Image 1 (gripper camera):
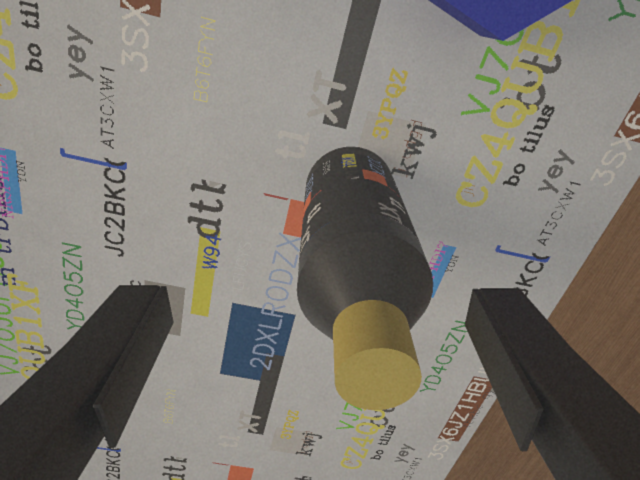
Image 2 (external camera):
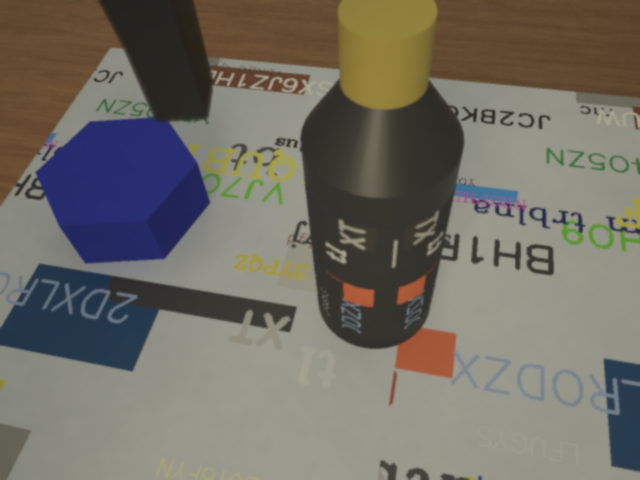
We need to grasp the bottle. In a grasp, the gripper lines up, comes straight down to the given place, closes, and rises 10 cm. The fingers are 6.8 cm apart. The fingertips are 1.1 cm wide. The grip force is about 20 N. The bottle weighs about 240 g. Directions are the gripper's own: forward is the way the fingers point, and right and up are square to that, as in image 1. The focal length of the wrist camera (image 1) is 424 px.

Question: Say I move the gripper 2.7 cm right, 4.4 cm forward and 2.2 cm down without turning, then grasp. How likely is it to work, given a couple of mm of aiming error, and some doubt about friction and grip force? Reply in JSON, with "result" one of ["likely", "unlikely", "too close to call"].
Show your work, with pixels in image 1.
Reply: Open fingertips: (298, 276) and (495, 278)
Their height above the table: 13.6 cm
Way in: clear.
Between the pads: nothing. They close 0.4 cm to the side of it.
Answer: {"result": "unlikely"}
